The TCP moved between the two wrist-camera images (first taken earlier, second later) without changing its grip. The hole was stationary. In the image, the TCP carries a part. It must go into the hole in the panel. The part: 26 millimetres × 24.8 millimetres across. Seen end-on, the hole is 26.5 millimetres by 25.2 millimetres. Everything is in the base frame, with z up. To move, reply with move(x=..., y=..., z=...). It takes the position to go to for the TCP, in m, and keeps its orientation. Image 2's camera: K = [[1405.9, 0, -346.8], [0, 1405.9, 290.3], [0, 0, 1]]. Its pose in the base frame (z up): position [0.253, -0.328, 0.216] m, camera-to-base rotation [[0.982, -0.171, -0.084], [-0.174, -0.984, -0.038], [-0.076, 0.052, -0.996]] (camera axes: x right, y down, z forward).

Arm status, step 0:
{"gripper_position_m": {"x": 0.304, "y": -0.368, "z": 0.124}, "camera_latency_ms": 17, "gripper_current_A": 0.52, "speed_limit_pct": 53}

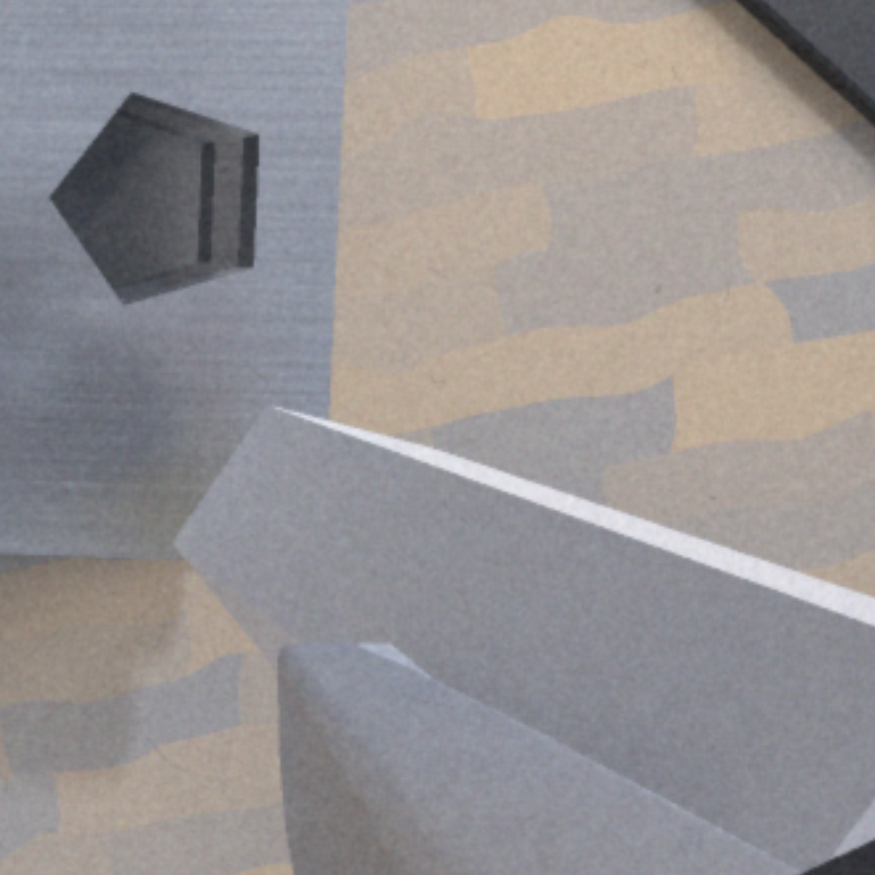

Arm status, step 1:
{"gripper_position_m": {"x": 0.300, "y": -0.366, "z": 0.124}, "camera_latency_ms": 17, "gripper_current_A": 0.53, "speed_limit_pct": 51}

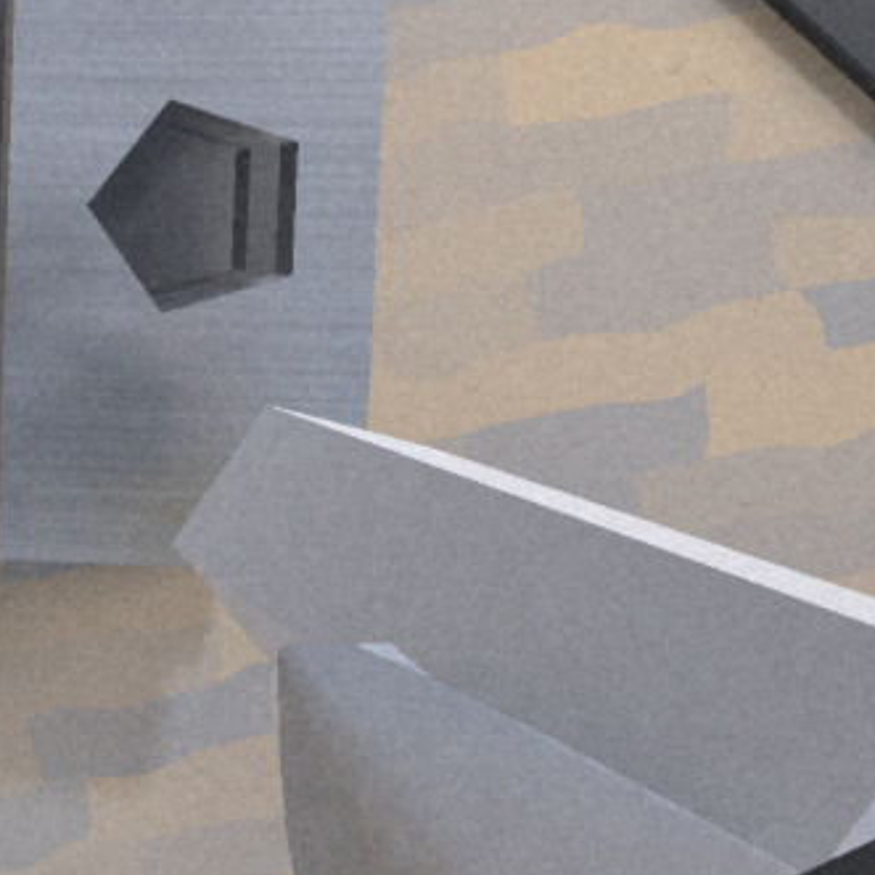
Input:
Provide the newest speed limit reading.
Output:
51%
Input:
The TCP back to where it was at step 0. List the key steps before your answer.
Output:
Now at {"x": 0.300, "y": -0.366, "z": 0.124}
Move by {"x": 0.004, "y": -0.002, "z": 0.000}
x: 0.300 + 0.004 = 0.304
y: -0.366 - 0.002 = -0.368
z: 0.124 + 0.000 = 0.124
Answer: move(x=0.304, y=-0.368, z=0.124)
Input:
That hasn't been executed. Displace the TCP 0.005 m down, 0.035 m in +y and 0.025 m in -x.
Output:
move(x=0.275, y=-0.331, z=0.119)
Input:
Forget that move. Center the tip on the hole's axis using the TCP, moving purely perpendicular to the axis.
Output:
move(x=0.306, y=-0.335, z=0.124)
